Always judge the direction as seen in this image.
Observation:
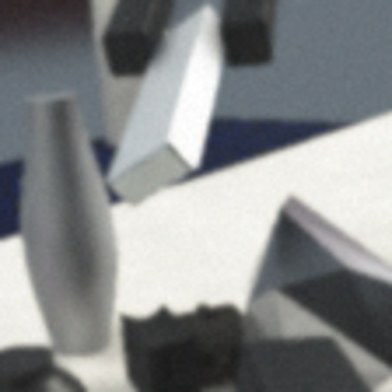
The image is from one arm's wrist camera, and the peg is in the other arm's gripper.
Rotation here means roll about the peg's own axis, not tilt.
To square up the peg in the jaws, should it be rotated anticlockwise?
no
